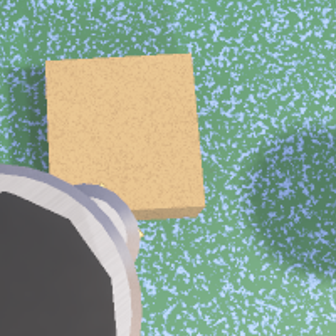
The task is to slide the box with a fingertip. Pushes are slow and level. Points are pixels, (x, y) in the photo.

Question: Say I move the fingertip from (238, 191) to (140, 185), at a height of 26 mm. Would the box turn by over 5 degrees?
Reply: Yes
